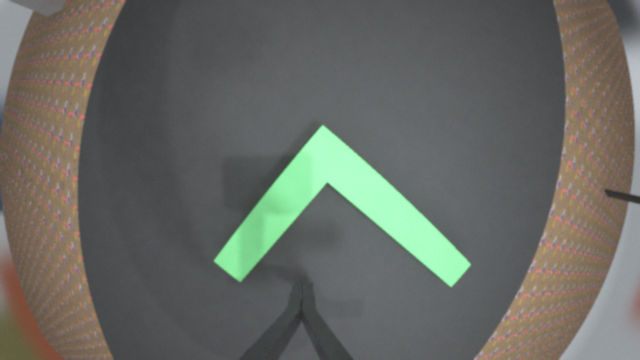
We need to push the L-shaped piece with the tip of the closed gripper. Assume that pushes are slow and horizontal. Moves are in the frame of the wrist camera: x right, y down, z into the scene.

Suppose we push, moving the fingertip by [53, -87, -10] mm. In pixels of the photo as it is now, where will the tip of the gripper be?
[384, 166]

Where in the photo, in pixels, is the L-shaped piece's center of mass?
[350, 220]

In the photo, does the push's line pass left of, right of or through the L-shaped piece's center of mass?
Through it

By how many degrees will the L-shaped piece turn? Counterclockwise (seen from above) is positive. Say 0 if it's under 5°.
0
